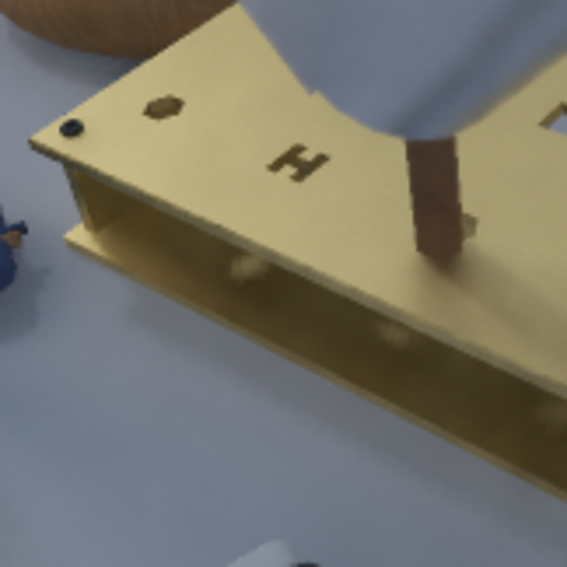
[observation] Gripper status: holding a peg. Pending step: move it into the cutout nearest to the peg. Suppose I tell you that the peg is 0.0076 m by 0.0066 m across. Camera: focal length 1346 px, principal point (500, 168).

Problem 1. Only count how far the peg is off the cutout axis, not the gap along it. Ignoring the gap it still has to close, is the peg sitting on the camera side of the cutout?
Yes
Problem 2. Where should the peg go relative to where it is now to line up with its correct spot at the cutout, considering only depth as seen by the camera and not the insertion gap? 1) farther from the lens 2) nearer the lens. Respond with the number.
1
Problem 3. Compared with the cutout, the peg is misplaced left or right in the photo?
Left
